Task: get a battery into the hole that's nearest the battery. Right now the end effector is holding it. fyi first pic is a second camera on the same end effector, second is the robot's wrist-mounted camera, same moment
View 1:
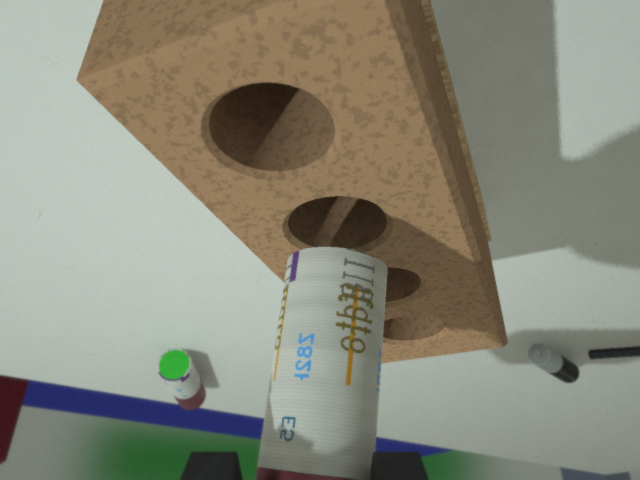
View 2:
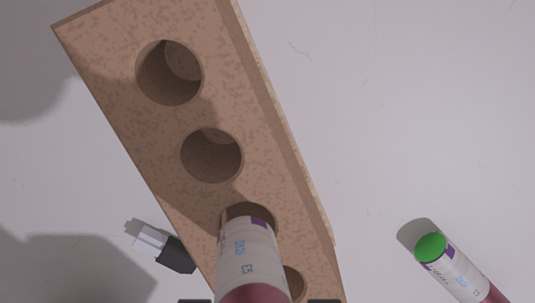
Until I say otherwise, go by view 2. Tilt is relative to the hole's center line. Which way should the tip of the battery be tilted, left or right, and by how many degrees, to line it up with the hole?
Right, 5.7 degrees
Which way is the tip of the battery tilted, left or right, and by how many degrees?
Left, 5.7 degrees
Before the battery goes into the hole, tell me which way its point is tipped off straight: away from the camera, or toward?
Away
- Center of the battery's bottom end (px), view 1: [337, 265]
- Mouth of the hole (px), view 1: [337, 229]
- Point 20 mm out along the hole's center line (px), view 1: [339, 313]
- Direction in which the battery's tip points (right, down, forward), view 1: [0.11, -0.91, 0.39]
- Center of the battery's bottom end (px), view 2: [246, 242]
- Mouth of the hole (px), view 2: [246, 228]
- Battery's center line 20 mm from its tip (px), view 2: [249, 273]
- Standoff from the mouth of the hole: 8.9 mm
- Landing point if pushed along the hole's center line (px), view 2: [247, 227]
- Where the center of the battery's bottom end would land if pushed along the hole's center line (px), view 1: [336, 229]
